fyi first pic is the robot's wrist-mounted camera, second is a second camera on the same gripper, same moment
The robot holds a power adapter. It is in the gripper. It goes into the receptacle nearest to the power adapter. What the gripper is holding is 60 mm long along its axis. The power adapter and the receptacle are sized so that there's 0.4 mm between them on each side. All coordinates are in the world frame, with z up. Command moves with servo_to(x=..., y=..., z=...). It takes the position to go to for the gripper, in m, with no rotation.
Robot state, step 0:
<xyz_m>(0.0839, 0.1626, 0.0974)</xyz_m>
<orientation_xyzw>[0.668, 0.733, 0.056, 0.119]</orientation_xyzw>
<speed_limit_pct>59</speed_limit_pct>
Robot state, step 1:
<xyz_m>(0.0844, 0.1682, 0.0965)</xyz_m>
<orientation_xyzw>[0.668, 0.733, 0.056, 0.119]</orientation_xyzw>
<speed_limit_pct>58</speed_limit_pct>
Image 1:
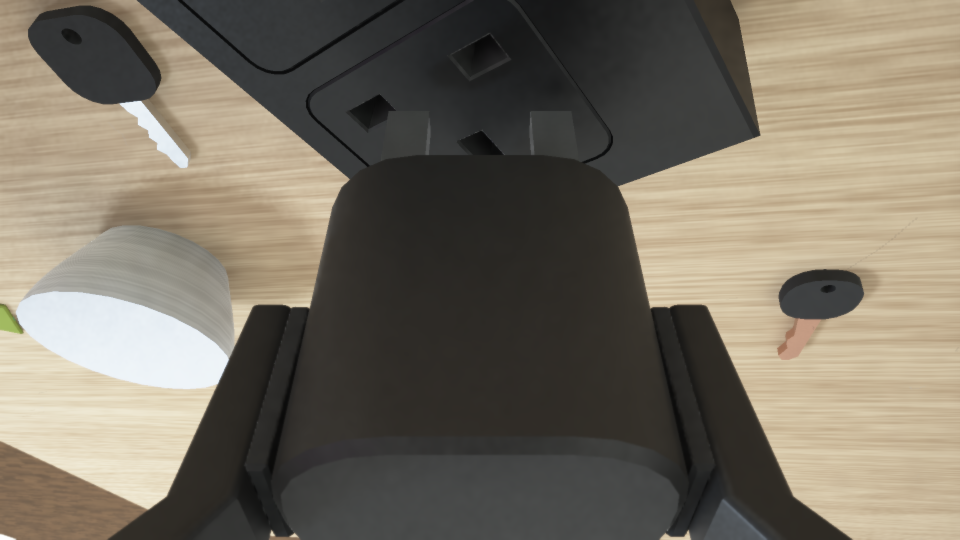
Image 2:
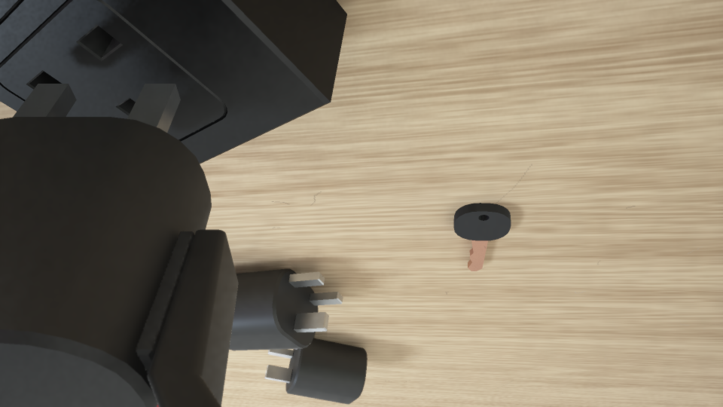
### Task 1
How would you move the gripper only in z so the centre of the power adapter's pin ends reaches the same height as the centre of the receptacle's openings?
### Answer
servo_to(x=0.0844, y=0.1682, z=0.0908)
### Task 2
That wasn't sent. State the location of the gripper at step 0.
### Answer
(0.0839, 0.1626, 0.0974)
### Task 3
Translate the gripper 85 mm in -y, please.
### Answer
servo_to(x=0.0844, y=0.0832, z=0.0965)
